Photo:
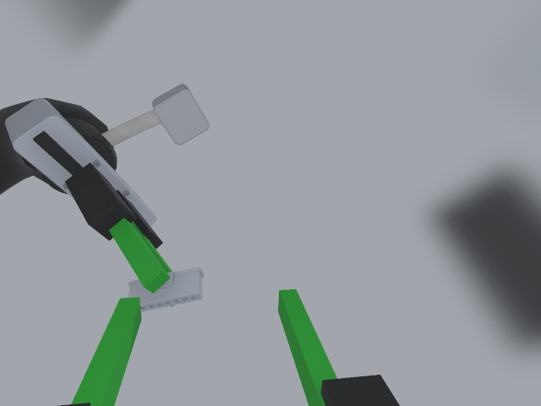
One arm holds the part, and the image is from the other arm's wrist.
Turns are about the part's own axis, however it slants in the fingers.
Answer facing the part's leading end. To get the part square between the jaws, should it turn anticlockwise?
yes

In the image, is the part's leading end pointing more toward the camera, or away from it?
toward

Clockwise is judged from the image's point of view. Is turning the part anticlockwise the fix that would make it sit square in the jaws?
yes

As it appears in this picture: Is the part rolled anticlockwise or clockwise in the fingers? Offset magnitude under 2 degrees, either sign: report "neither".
clockwise

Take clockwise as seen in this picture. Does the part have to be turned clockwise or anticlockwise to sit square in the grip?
anticlockwise
